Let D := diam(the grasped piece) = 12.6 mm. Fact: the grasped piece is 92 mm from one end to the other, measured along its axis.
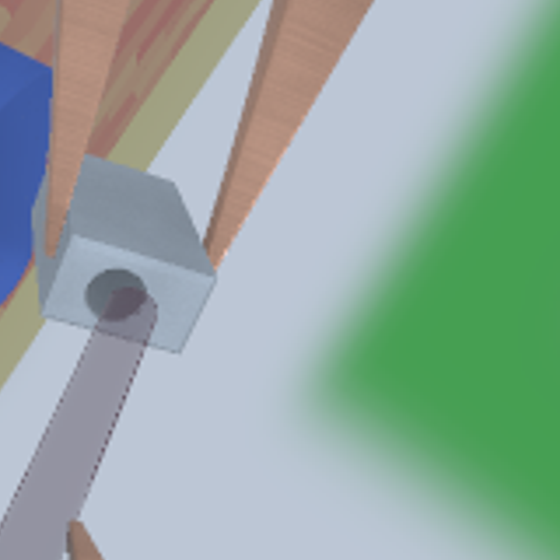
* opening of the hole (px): [115, 296]
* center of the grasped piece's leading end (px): [133, 307]
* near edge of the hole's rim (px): [109, 271]
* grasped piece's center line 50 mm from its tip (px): [74, 443]
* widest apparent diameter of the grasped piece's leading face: 47 px
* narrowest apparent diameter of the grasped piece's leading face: 37 px
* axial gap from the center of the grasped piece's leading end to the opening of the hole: 5 mm
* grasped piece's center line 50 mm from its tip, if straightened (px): [166, 438]
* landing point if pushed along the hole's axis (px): [130, 295]
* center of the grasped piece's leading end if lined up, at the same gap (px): [118, 307]
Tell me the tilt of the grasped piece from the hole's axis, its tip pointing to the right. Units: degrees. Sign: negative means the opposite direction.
21
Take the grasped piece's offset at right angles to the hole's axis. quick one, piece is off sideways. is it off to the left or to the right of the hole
to the right
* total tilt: 21°
